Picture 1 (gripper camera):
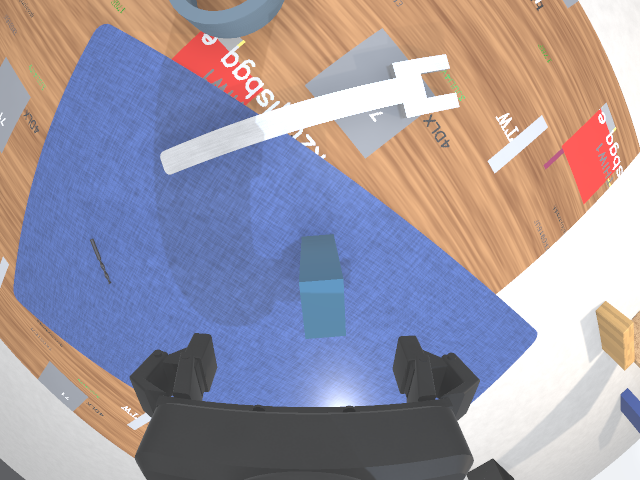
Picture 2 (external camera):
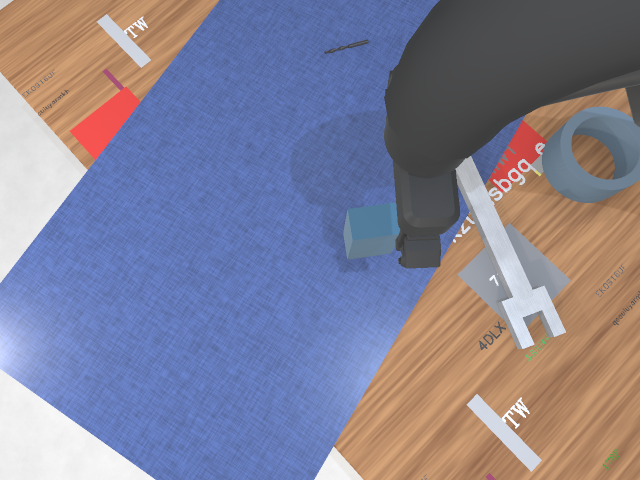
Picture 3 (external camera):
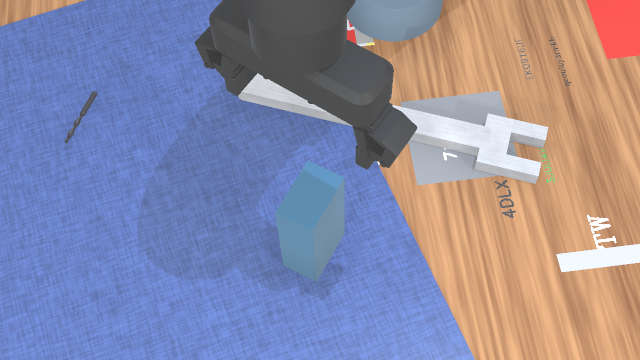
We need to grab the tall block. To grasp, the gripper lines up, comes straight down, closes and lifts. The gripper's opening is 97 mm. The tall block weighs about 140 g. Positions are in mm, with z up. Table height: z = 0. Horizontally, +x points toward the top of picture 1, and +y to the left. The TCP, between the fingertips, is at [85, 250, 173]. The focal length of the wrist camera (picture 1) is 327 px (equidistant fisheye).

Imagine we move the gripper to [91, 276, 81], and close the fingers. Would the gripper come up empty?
Yes

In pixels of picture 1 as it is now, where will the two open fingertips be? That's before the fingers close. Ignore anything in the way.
[211, 270] and [335, 272]

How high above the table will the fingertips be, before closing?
81 mm
